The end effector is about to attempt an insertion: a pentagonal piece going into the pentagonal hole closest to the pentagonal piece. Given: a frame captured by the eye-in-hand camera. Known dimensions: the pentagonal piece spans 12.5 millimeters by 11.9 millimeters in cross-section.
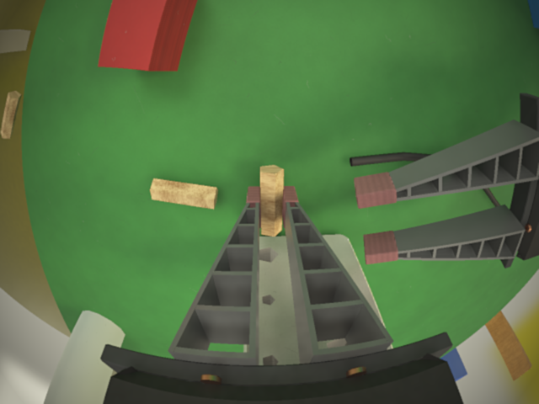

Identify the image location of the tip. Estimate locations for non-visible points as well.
(270, 230)
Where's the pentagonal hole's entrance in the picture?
(267, 254)
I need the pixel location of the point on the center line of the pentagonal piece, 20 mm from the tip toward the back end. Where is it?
(270, 201)
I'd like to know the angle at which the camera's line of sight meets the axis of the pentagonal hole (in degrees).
47
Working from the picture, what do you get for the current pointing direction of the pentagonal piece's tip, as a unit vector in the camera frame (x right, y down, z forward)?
[0.00, 0.86, 0.50]
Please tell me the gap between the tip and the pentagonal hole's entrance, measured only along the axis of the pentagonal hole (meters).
0.012
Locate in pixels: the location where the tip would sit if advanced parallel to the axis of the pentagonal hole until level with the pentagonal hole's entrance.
(270, 245)
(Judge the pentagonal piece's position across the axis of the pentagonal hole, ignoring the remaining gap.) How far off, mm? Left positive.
-2 mm
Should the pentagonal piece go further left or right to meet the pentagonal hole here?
left
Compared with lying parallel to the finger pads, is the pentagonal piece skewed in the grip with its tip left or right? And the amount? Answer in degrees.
0°
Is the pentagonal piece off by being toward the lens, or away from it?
Away from the lens, 8 mm.
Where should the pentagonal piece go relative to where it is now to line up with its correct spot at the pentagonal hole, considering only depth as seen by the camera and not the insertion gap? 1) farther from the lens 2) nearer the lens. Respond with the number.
2
